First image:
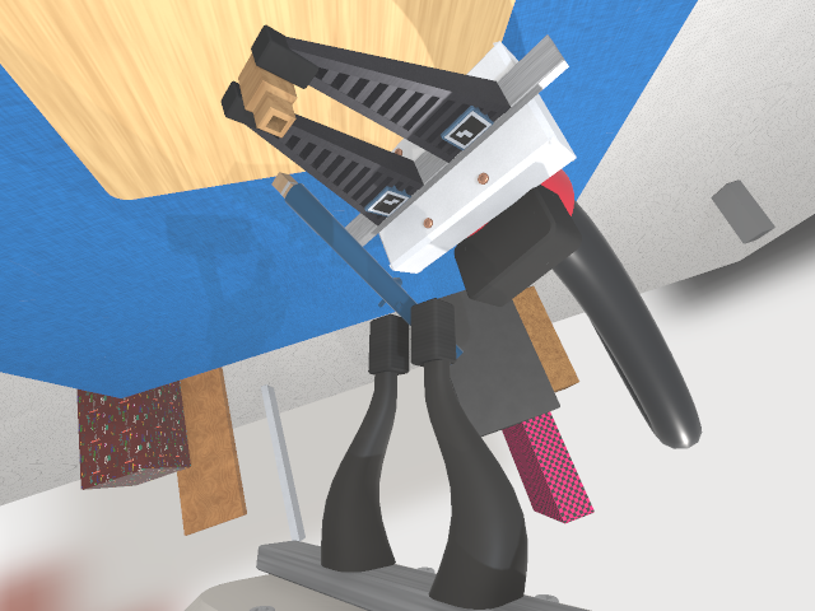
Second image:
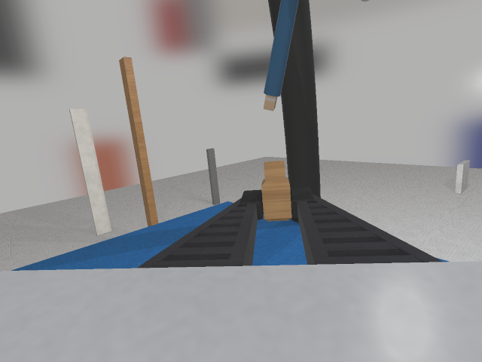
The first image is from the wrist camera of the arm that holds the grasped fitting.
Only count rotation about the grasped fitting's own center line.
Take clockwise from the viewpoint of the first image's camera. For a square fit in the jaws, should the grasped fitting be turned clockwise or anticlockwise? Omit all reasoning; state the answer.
anticlockwise

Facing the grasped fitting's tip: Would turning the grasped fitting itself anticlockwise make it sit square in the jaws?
no
